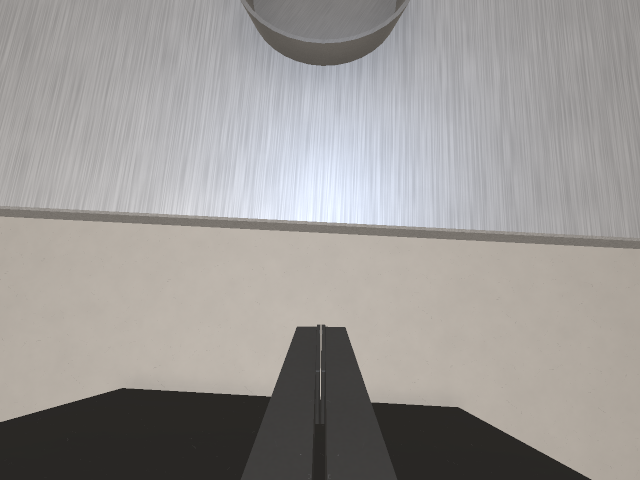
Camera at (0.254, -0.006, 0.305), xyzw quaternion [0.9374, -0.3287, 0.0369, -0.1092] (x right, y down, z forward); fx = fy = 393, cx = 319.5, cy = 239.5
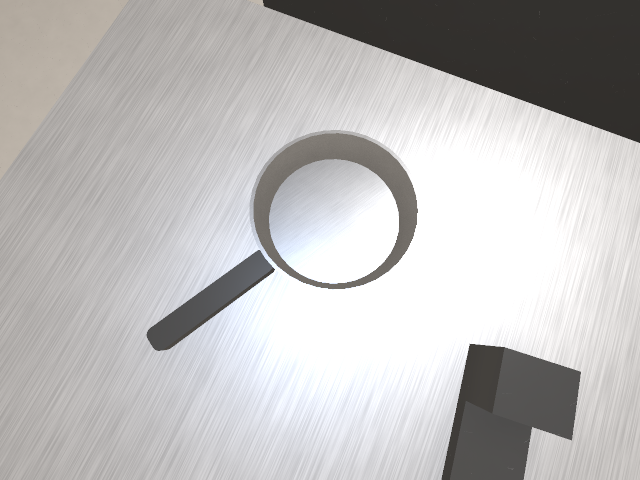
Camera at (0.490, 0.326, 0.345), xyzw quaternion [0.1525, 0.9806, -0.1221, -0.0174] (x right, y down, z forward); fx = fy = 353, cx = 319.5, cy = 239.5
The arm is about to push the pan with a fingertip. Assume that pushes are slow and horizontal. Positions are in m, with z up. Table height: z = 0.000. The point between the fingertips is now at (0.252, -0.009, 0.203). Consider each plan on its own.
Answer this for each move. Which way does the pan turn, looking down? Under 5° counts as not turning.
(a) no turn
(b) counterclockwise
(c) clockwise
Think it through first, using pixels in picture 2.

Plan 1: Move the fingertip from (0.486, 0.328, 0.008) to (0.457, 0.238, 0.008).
Center of mass: (327, 220)
Path: (325, 329) to (325, 230)
Looking along the push, its line passes 0.002 m left of the center of mass.
That leaves almost no lever to turn it.
Answer: a

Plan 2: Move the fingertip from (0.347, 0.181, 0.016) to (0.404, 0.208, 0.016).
Center of mass: (327, 220)
Path: (410, 147) to (367, 185)
Looking along the push, its line passes 0.001 m left of the center of mass.
That leaves almost no lever to turn it.
Answer: a

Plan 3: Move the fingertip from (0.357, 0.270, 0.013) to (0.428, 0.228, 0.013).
Center of mass: (327, 220)
Path: (433, 229) to (350, 212)
Looking along the push, its line passes 0.014 m right of the center of mass.
Pushing on the right turns it counterclockwise.
Answer: b

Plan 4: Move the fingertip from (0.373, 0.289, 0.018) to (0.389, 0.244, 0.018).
Center of mass: (327, 220)
Path: (426, 252) to (394, 214)
Looking along the push, its line passes 0.055 m right of the center of mass.
Pushing on the right turns it counterclockwise.
Answer: b

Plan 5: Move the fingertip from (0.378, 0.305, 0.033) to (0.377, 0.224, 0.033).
Center of mass: (327, 220)
Path: (434, 266) to (401, 186)
Looking along the push, its line passes 0.076 m right of the center of mass.
Pushing on the right turns it counterclockwise.
Answer: b
